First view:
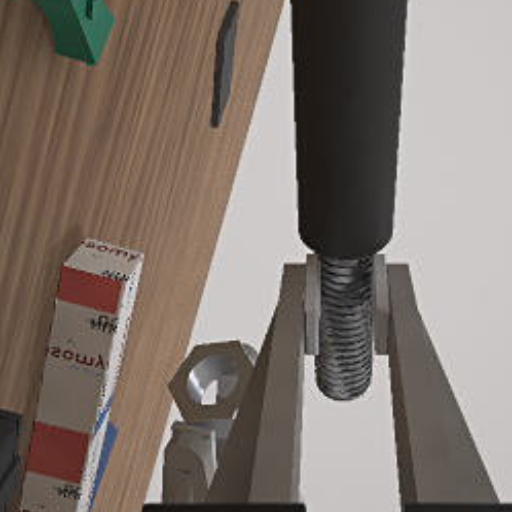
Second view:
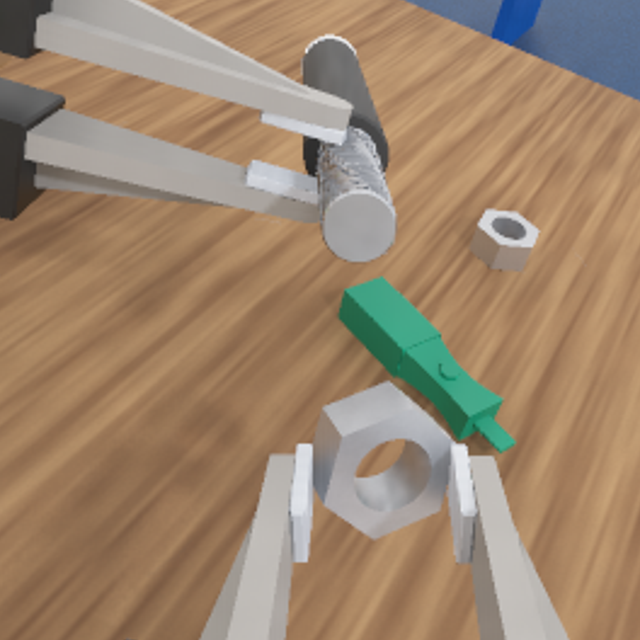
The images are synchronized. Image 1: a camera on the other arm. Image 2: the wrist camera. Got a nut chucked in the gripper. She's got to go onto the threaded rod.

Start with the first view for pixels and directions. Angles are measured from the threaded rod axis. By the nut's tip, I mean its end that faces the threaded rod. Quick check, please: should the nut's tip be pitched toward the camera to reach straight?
No
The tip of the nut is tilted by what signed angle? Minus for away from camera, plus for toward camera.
+12°
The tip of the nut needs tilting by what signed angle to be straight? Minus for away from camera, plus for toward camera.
-12°
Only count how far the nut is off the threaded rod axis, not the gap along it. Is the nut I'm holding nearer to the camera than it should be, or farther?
It's farther than it should be.
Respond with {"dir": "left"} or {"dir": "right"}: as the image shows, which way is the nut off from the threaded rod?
{"dir": "left"}
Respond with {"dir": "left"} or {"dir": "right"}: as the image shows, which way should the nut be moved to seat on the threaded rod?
{"dir": "right"}
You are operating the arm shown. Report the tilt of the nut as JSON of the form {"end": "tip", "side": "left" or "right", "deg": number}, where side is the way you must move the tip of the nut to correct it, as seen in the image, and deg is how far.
{"end": "tip", "side": "right", "deg": 12}
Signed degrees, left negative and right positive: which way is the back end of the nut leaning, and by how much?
+12°
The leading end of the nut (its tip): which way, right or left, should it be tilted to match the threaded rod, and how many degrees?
Right, 12°
